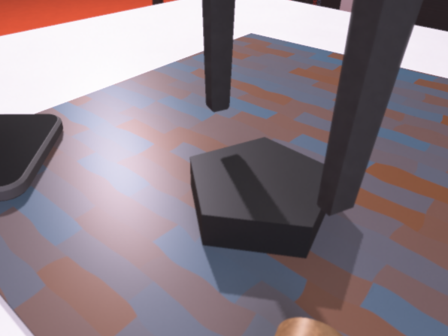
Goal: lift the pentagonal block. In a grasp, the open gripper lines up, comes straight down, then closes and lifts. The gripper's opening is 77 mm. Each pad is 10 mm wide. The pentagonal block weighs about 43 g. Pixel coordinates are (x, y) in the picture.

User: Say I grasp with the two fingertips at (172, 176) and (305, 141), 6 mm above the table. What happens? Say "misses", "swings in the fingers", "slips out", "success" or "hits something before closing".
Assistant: slips out
